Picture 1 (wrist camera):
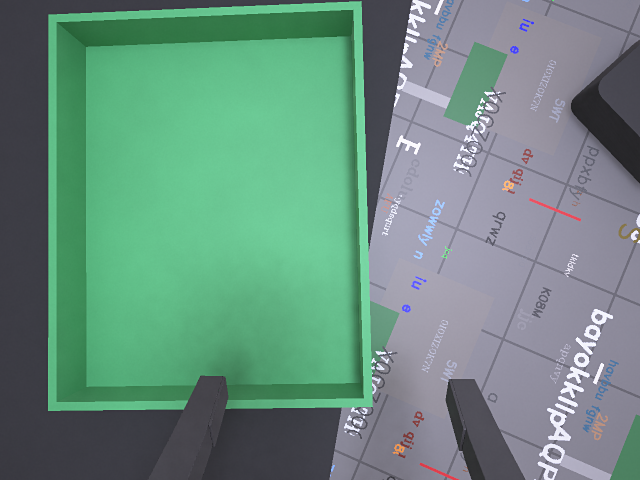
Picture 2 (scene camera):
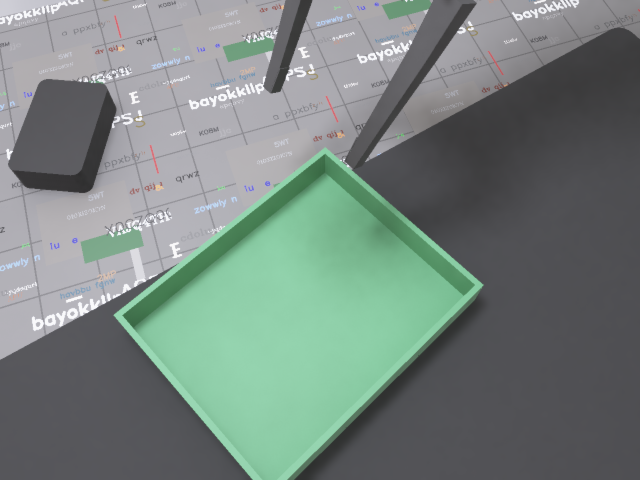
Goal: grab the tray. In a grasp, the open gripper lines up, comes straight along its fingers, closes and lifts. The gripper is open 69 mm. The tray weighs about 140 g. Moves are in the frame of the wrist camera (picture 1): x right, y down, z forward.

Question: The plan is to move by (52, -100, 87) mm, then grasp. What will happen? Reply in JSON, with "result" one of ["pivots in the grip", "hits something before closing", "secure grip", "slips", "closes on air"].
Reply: {"result": "hits something before closing"}

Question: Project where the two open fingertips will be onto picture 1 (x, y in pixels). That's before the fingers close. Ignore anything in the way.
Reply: (364, 134) and (502, 133)

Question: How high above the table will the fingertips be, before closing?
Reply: 13 mm
